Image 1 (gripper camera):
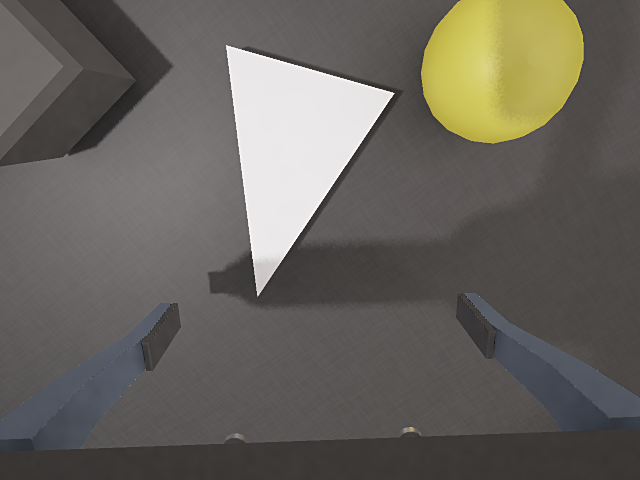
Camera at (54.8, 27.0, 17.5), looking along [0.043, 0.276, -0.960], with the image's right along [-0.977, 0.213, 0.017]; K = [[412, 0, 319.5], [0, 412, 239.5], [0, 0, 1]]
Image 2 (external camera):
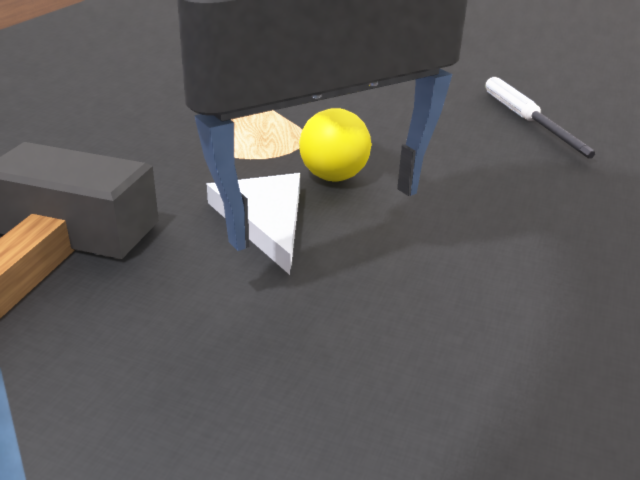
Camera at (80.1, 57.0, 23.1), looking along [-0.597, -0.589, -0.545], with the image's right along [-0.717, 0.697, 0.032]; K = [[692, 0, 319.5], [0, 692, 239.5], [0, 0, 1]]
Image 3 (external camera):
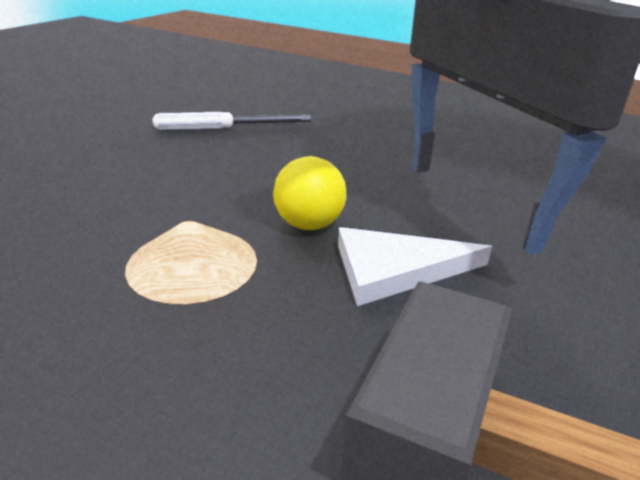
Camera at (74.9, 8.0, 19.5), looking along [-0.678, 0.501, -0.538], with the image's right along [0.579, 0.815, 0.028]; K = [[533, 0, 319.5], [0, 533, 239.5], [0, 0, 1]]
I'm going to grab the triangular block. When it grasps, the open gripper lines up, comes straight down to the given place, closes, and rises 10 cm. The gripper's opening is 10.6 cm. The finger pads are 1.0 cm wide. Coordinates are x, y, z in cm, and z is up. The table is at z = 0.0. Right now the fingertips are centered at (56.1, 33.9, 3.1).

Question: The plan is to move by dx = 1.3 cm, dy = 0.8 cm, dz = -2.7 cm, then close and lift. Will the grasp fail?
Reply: Yes.

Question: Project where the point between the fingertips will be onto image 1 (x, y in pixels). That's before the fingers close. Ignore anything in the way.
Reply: (294, 304)

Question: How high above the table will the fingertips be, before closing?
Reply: 0.3 cm

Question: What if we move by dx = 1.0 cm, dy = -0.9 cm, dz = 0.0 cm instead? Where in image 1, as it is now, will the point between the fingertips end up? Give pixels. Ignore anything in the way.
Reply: (288, 294)
